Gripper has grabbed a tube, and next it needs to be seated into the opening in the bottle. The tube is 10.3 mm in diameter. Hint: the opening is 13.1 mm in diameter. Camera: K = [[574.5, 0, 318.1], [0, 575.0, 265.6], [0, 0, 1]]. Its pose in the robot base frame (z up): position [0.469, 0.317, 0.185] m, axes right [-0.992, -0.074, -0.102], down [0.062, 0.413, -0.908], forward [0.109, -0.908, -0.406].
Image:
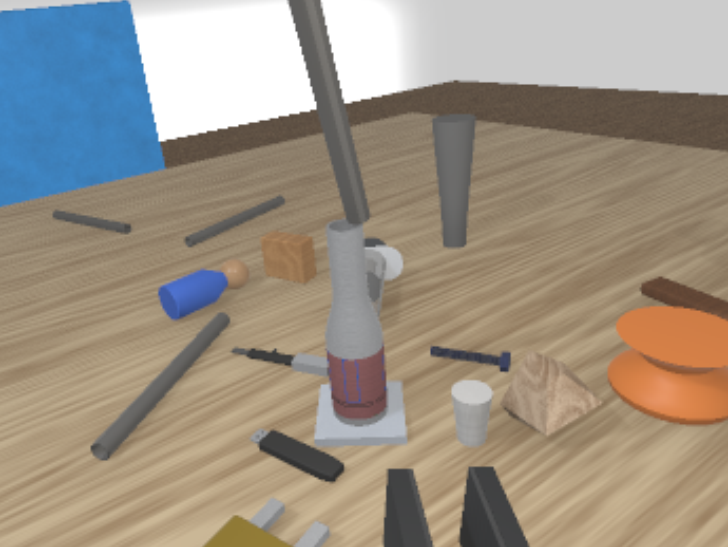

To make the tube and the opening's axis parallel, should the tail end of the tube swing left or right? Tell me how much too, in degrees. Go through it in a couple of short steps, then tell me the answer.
Leading end at (358, 216)
50 mm back along its center line: (332, 113)
If it were straight, that would be at (349, 96)
The difference has a component of 17.8 px left
At about 2.63 px/mm, that's 17.8 / 2.63 = 6.8 mm
Its tail end leans asin(6.8 / 50) = 8° that way, so its leading end points right
So: 8° right
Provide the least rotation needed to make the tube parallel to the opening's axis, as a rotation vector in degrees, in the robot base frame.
[19, -7, 0]
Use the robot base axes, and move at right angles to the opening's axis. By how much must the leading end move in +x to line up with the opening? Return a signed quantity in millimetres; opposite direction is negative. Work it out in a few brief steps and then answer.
Move right ≈ -6.4 mm, along [-1.00, -0.05, 0.00]
Move away from the camera ≈ -3.3 mm, along [0.05, -1.00, 0.00]
x: -6.4 × -1.0 + -3.3 × 0.05 = 6.2 mm
So: +6.2
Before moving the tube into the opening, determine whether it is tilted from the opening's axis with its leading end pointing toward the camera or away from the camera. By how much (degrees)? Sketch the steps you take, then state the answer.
If it were straight, the tube would be seen about 71° from end-on
It's seen about 52° from end-on
Its tail end leans 71 - 52 = 19° toward the camera, so its leading end points away from the camera
So: 19° away
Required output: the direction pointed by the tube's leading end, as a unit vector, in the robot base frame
[-0.12, -0.33, -0.94]
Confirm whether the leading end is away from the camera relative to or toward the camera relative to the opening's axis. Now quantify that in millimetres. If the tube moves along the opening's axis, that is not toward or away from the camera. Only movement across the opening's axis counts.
Hard to tell from this view: probably between 1.0 mm toward and 10.0 mm away. A closer look or another angle would help.
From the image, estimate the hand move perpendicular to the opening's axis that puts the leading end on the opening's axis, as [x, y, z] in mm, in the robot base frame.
[6.2, 3.6, 0.0]
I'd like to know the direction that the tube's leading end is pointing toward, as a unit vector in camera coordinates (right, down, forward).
[0.24, 0.71, 0.67]
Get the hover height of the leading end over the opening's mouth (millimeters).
2.0
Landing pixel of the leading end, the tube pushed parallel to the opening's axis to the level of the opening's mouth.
(358, 221)
